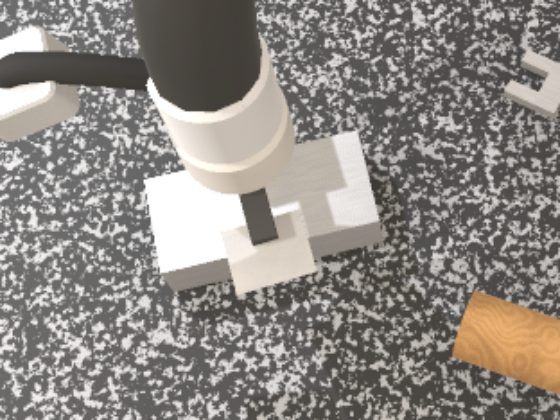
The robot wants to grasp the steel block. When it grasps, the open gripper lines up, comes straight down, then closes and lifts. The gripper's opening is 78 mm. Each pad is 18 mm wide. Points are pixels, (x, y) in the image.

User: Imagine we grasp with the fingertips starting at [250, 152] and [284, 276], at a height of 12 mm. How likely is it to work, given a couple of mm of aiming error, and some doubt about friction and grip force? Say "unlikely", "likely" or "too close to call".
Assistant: too close to call
